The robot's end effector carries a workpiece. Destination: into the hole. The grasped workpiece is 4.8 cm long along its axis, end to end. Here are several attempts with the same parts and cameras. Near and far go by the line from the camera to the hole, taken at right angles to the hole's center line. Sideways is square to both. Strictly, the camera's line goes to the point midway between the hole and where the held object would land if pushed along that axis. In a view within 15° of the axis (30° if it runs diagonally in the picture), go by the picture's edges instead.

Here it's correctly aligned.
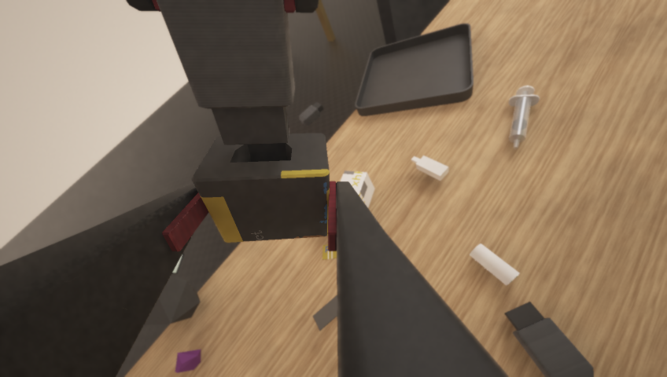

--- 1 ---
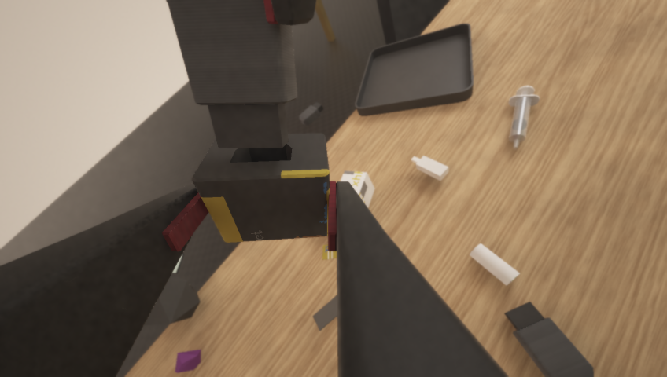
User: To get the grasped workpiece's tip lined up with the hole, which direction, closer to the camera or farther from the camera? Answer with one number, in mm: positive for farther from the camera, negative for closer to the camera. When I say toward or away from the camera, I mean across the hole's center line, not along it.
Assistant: +4.5
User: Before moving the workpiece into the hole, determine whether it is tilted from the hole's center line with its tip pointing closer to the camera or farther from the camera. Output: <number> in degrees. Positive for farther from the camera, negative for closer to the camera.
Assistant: -15
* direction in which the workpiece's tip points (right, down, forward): [0.02, 0.90, 0.44]

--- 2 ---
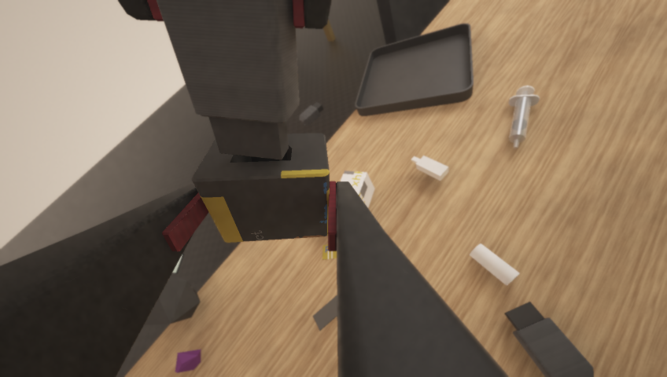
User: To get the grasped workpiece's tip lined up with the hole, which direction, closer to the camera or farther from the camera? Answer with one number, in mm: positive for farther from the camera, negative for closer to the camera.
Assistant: +4.2
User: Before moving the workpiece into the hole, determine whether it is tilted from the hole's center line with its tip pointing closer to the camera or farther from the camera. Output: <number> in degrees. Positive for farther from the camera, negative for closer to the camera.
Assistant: -2
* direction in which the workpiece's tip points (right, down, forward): [-0.05, 0.78, 0.63]

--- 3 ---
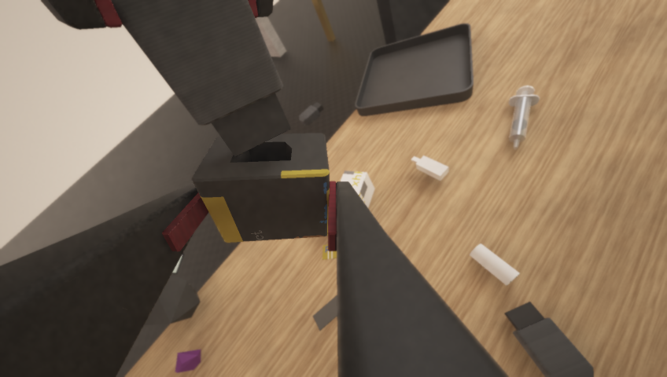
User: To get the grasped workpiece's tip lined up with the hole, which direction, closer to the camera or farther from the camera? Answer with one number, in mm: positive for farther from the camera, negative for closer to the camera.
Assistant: -0.1
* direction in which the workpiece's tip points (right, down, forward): [0.27, 0.70, 0.67]

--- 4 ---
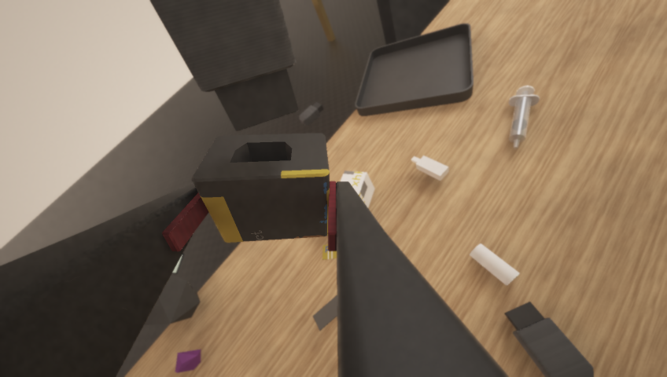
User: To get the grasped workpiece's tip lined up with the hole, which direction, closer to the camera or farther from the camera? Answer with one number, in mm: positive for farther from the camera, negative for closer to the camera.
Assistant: -0.5
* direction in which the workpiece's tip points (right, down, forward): [0.18, 0.72, 0.67]

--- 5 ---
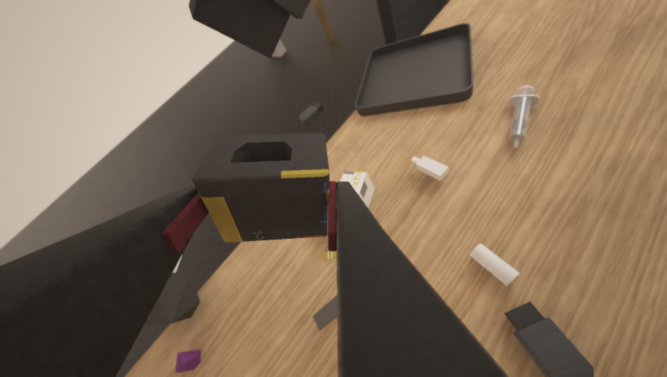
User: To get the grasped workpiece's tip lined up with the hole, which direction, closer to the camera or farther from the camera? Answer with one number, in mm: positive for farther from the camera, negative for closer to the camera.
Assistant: -6.1
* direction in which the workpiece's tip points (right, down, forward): [-0.56, 0.64, 0.52]
